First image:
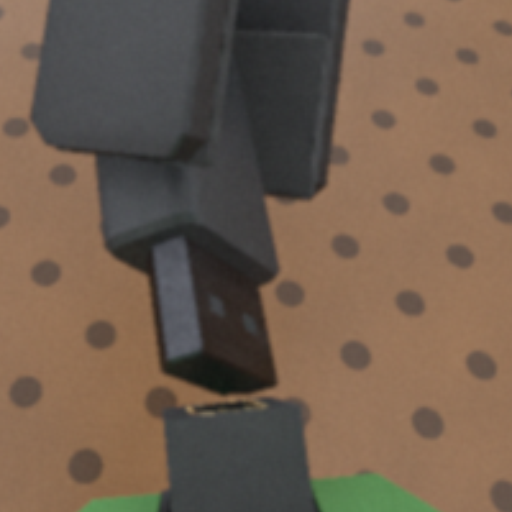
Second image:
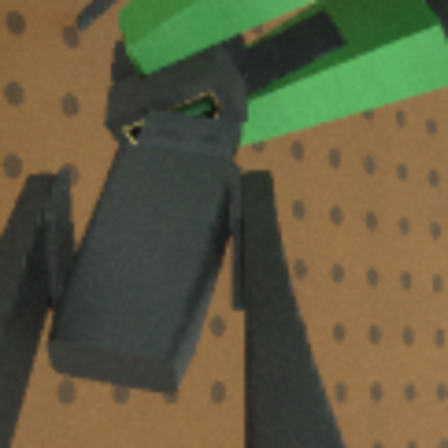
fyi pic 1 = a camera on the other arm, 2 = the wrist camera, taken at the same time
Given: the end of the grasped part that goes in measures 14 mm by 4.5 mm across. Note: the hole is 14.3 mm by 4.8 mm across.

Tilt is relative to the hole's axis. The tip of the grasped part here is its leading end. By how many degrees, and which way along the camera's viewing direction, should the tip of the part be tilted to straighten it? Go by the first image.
16° away from the camera

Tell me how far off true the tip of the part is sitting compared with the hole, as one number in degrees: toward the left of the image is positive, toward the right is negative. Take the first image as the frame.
-3°

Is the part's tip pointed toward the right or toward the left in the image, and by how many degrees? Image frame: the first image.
Toward the right, 3°

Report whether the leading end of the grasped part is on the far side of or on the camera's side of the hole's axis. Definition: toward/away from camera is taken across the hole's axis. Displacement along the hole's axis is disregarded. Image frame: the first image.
Camera's side

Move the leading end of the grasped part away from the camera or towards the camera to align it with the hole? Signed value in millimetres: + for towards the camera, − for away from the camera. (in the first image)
-3.4

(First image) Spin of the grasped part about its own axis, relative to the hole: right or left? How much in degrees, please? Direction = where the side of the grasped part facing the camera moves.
27° left

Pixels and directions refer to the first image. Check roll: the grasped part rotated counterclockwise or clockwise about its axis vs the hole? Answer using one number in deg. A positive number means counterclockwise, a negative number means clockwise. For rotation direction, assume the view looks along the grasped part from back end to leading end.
-27

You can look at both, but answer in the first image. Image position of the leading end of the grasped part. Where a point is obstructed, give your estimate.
(217, 379)

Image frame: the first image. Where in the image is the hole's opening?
(223, 406)

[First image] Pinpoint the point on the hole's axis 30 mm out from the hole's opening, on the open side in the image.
(184, 45)

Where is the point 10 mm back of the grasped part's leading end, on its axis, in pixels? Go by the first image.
(196, 254)

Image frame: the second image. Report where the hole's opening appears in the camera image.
(175, 123)

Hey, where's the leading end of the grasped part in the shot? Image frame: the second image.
(196, 125)

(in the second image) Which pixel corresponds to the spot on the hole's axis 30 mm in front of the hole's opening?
(167, 258)

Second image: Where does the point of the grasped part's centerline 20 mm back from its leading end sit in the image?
(160, 228)

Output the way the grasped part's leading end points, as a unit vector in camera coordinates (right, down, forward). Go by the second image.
[0.23, -0.72, 0.66]

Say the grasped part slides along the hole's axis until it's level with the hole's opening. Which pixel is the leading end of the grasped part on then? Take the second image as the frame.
(196, 116)

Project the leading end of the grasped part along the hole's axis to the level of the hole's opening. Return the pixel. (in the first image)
(220, 409)

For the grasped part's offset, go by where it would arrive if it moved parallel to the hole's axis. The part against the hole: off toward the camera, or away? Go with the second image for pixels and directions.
toward the camera

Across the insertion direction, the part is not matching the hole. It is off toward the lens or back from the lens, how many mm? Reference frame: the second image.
Toward the lens, 1.4 mm.

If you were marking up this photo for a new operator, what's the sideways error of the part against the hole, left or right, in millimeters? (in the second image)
Right, 3.1 mm

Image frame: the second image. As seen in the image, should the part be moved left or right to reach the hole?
Left

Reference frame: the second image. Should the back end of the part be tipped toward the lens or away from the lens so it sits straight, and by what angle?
Toward the lens, 11°
